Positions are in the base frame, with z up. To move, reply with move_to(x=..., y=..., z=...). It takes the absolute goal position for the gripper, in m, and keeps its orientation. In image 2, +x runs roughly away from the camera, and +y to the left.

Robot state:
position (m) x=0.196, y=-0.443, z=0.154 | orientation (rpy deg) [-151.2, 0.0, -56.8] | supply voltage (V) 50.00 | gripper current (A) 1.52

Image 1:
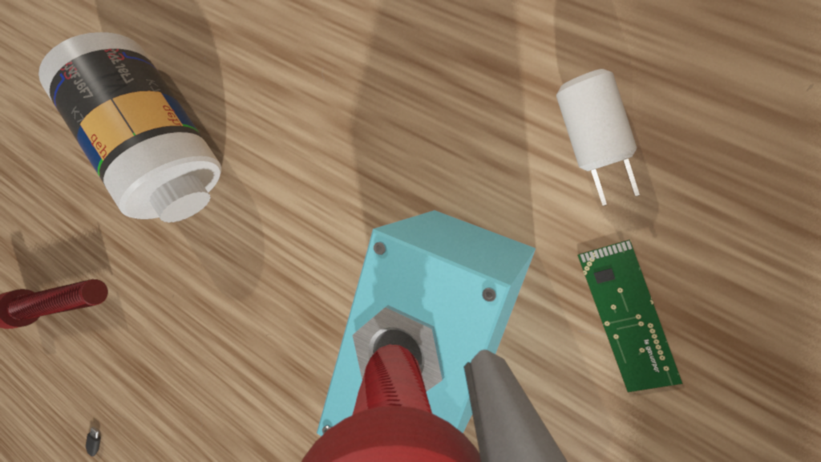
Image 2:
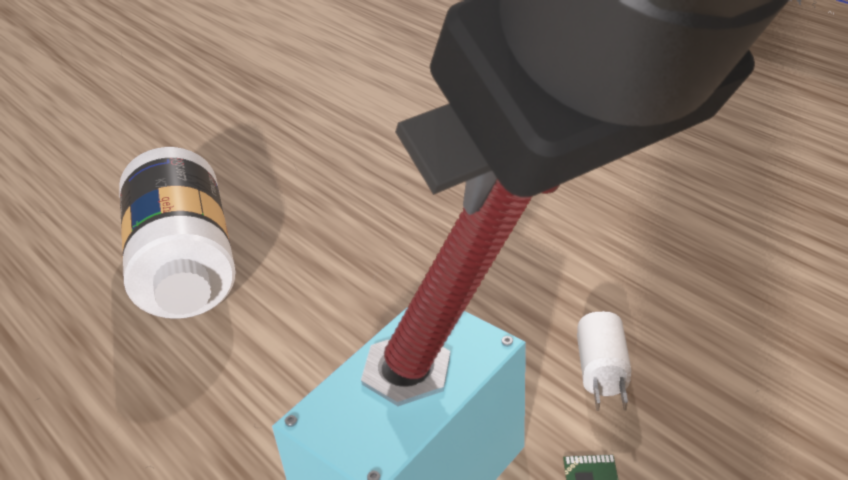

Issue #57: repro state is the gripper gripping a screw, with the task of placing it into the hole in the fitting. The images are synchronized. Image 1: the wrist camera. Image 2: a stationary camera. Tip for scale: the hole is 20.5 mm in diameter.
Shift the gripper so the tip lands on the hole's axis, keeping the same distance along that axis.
move_to(x=0.199, y=-0.443, z=0.154)
